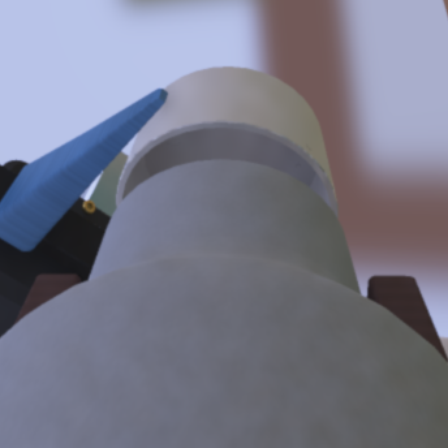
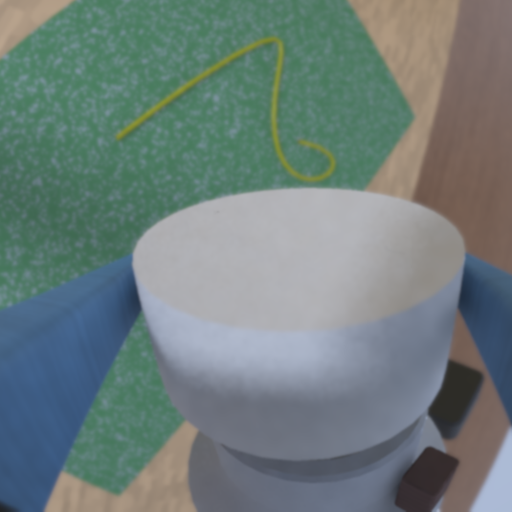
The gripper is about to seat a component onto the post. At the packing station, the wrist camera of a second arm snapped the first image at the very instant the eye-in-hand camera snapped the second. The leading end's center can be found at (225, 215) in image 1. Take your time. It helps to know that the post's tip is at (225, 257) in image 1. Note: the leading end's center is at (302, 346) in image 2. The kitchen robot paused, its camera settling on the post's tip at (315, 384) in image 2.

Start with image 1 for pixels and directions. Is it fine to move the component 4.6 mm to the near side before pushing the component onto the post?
Not yet. Swing the component's tail end 2° to the far side, pivoting on its leading end. Then make that move, and guide it straight on.
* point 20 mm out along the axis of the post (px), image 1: (227, 190)
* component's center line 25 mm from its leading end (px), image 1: (230, 149)
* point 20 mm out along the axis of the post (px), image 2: (314, 321)
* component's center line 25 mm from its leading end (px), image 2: (298, 238)
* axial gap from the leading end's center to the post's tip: 16.1 mm
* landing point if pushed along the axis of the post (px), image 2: (305, 396)
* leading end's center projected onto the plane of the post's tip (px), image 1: (222, 272)
